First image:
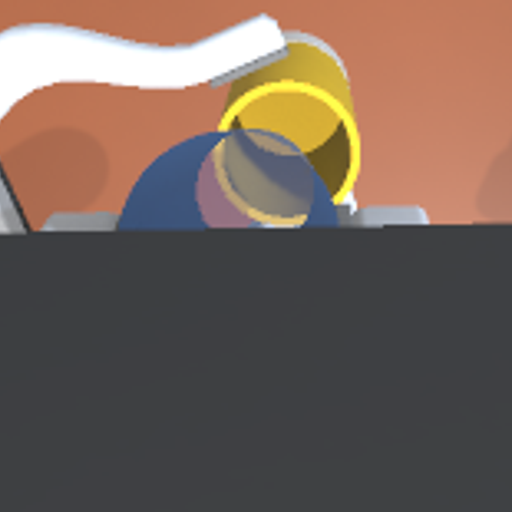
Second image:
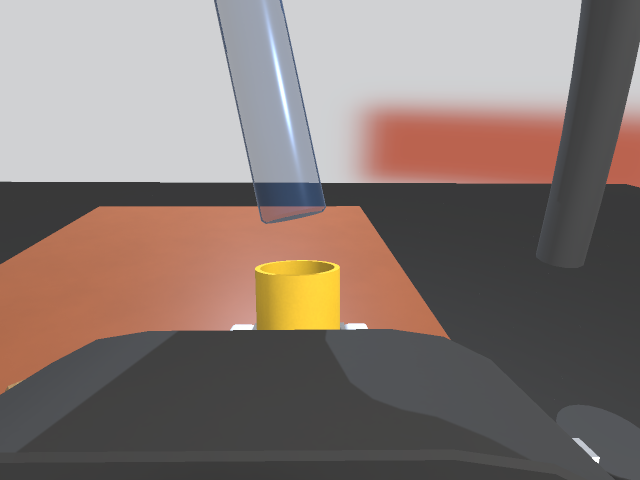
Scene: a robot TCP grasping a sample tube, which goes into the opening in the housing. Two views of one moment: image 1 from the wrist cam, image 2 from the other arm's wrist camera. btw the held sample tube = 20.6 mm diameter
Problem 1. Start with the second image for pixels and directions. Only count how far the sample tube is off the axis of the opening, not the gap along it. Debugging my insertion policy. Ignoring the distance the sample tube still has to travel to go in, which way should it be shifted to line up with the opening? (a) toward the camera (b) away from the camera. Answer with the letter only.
b

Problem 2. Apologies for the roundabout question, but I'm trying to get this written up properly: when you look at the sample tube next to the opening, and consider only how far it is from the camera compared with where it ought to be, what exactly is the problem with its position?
It's too close to the camera

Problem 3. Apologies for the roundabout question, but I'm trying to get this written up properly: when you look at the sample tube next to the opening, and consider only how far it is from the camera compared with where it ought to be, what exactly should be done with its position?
Move it farther from the camera

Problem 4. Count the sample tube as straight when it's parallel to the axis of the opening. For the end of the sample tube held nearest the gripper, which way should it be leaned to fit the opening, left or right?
right

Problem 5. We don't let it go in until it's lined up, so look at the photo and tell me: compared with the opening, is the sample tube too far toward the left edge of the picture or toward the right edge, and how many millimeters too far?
Toward the left edge, 0.8 mm

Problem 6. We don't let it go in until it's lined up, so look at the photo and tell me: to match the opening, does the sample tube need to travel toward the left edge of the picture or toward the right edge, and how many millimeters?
Toward the right edge, 0.8 mm

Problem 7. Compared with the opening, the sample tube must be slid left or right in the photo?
Right

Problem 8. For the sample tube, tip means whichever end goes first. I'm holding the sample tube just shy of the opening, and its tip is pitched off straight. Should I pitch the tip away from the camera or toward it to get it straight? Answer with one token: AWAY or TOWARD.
AWAY

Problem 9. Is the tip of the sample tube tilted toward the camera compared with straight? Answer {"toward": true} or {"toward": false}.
{"toward": true}
